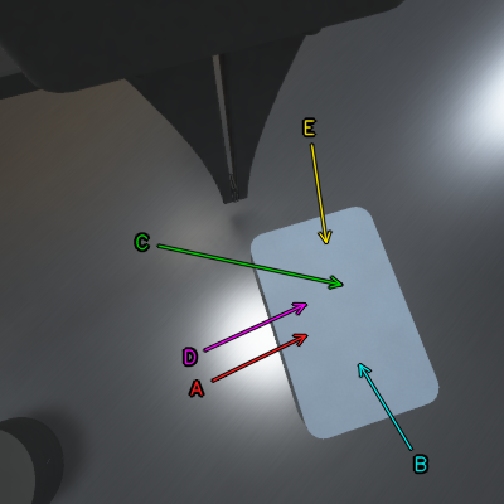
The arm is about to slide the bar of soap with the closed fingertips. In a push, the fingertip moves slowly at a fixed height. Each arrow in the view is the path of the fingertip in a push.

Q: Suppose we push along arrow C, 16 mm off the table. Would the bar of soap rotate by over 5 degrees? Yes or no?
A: Yes
